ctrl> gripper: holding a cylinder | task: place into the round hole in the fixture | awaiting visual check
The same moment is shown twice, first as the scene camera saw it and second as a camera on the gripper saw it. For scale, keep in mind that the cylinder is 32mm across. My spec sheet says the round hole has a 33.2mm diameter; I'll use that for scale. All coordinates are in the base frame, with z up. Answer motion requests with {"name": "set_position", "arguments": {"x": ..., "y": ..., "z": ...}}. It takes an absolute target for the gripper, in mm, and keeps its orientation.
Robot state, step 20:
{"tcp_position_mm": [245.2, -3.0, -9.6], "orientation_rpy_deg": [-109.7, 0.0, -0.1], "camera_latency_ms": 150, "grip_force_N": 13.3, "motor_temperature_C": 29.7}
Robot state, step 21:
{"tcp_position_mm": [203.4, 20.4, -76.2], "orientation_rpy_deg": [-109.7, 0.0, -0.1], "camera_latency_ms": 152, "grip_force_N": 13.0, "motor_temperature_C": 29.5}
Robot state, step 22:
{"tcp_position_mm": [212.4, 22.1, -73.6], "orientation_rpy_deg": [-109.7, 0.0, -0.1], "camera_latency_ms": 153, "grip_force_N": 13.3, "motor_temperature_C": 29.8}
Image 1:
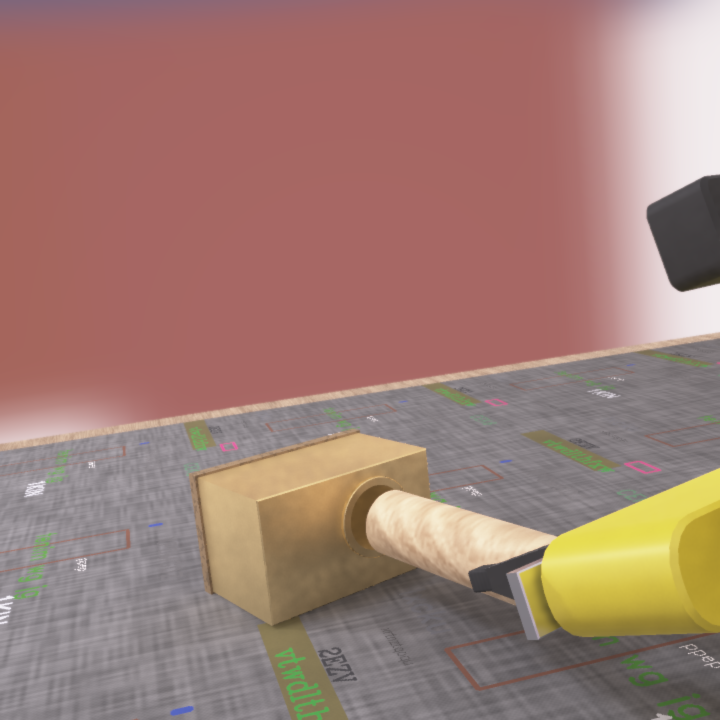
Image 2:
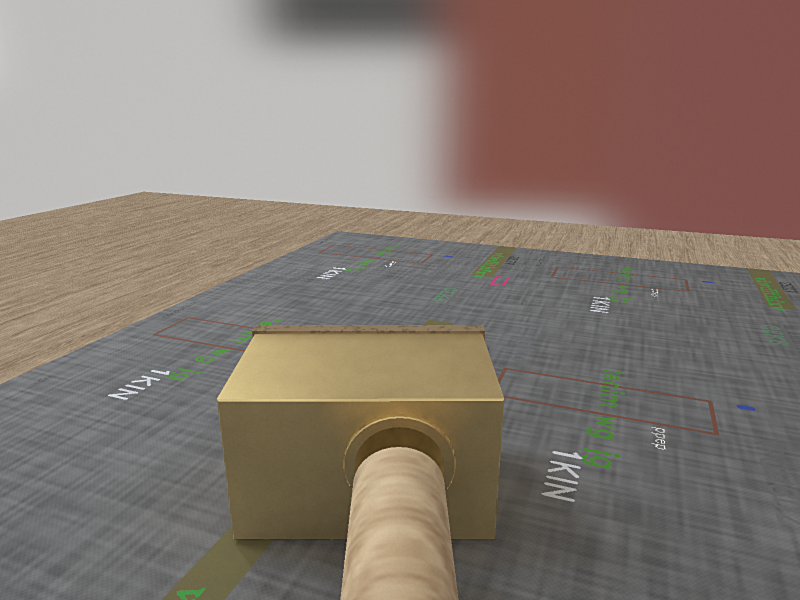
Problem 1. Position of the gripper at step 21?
[203.4, 20.4, -76.2]
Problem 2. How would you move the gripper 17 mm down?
{"name": "set_position", "arguments": {"x": 212.4, "y": 22.1, "z": -90.6}}
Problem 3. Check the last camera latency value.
153 ms
